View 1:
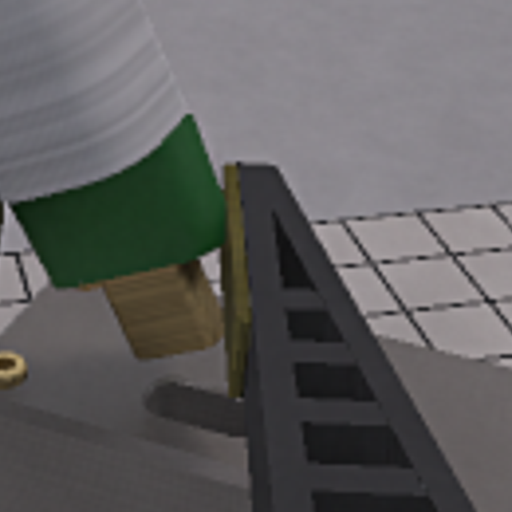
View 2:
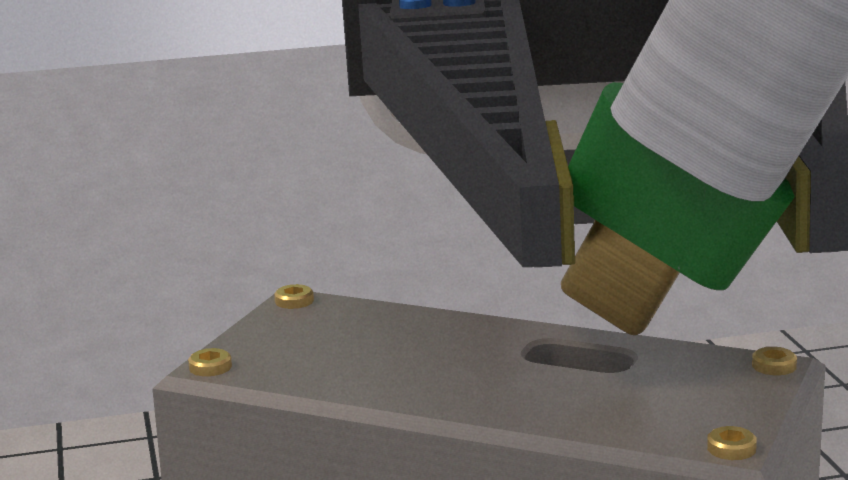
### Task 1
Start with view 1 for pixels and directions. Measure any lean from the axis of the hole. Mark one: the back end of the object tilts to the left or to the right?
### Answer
left
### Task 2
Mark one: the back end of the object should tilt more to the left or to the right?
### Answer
right
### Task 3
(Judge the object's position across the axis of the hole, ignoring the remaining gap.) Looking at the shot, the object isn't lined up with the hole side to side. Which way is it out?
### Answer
Left
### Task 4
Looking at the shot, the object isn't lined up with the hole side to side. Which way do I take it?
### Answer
Right
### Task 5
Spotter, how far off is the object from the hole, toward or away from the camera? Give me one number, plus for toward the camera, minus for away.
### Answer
-2 mm
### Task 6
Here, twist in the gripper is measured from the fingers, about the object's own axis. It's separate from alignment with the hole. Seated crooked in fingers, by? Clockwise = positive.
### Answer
+26°
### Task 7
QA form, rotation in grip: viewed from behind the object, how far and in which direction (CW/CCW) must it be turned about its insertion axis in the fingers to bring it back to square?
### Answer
26° CCW
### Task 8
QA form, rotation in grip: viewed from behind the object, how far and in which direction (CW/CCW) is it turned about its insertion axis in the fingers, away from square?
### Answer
26° CW
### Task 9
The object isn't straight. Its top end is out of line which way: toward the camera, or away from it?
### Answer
away
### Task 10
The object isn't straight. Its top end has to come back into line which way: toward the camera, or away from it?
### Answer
toward
